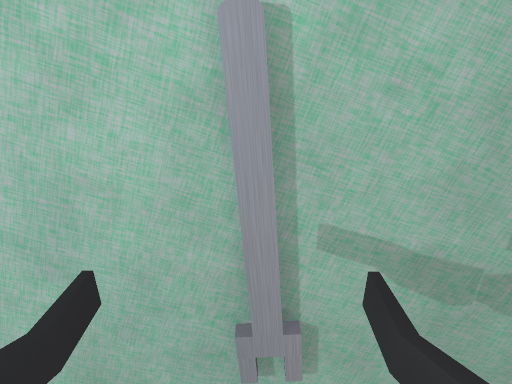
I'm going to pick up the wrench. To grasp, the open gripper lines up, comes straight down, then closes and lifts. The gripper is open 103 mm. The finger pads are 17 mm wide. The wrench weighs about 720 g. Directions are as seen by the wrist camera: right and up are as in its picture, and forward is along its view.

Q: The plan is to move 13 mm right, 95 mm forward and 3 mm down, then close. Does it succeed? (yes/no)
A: yes

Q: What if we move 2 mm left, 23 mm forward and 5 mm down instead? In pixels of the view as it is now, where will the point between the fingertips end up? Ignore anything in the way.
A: [230, 285]

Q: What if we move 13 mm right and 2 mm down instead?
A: [264, 292]
